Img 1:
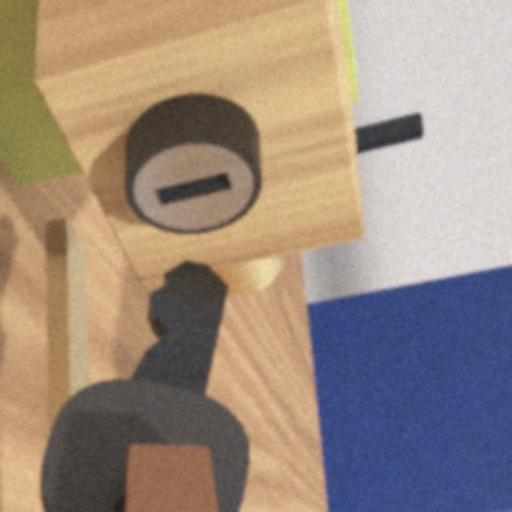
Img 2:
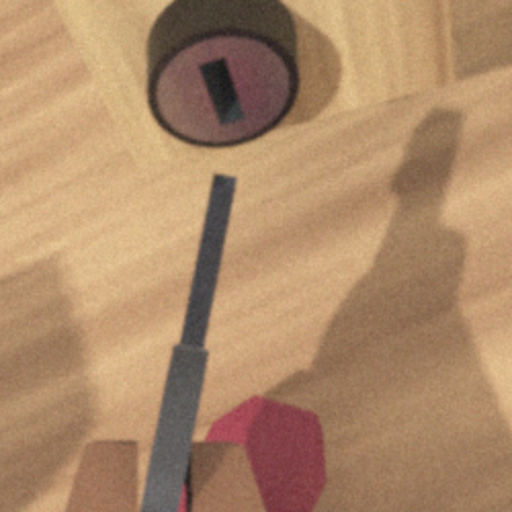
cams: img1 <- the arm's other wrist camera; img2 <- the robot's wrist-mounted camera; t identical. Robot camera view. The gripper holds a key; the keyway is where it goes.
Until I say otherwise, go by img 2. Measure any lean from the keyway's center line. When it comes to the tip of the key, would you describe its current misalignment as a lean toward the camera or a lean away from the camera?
Toward
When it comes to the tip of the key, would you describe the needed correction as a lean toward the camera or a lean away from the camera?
Away
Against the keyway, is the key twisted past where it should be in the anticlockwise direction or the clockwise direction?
clockwise
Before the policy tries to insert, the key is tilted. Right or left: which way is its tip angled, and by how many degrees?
Right, 12.6 degrees
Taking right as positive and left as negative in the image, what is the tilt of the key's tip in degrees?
12.6°
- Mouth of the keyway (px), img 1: (193, 188)
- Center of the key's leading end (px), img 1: (194, 270)
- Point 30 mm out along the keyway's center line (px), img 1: (198, 401)
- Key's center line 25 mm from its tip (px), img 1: (155, 428)
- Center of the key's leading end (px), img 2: (224, 181)
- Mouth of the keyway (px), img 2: (222, 92)
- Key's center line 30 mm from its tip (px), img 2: (171, 447)
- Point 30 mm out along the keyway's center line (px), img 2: (231, 322)
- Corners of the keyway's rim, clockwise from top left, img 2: (197, 64), (225, 56), (245, 118), (220, 125)
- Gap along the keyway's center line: 12.3 mm
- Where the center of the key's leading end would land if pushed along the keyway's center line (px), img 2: (221, 93)
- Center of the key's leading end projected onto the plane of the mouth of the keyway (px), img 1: (192, 187)
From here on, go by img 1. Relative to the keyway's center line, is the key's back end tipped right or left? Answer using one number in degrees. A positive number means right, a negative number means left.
-10.5
